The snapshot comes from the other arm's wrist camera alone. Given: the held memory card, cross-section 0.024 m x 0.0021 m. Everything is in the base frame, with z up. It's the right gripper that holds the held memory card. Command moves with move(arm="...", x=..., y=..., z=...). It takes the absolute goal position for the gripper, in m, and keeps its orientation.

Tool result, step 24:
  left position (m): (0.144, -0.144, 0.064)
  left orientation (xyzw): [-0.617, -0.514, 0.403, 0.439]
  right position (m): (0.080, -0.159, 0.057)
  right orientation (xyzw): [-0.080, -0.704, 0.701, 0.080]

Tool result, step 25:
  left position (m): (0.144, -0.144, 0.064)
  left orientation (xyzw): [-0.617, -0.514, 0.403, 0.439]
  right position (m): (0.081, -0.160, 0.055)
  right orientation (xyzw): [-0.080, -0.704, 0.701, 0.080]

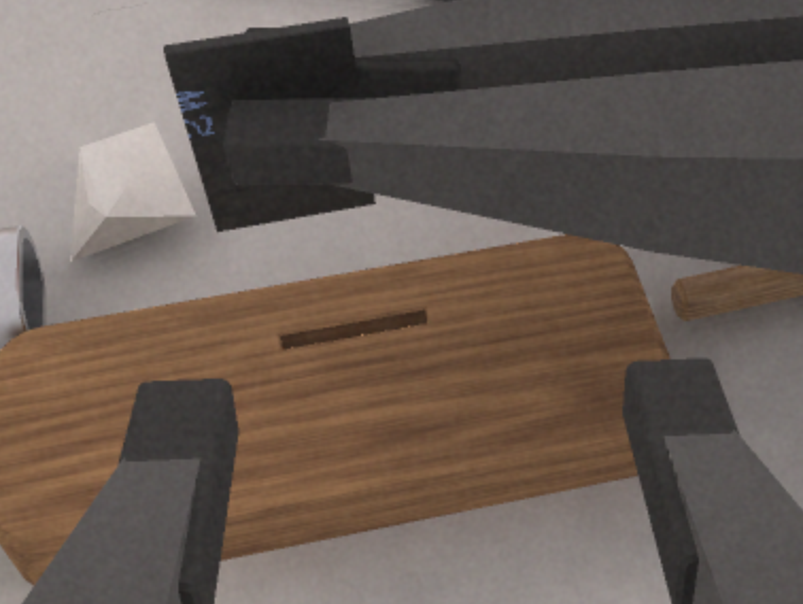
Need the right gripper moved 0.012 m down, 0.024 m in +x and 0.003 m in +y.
move(arm="right", x=0.105, y=-0.157, z=0.043)
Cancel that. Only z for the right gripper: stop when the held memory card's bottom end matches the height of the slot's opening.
move(arm="right", x=0.081, y=-0.160, z=0.027)
